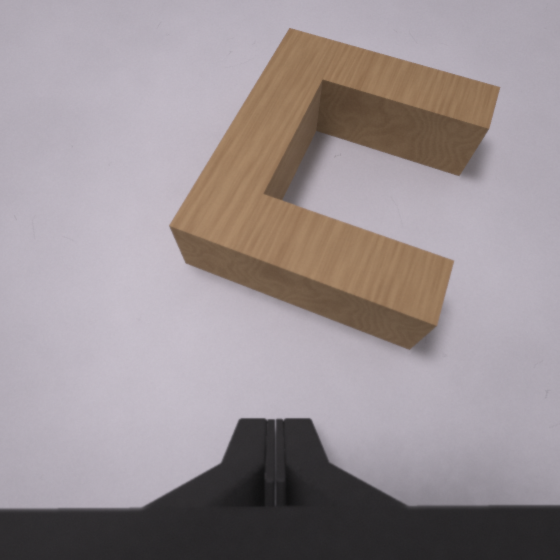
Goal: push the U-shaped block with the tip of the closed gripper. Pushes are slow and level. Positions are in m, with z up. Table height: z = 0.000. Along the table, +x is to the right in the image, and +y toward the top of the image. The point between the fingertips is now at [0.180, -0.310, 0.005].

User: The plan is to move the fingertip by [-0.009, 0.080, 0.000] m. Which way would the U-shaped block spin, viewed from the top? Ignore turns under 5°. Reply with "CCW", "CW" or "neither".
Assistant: CW

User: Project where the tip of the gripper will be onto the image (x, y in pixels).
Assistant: [249, 174]

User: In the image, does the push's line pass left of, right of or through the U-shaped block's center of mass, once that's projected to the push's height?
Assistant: Left of it
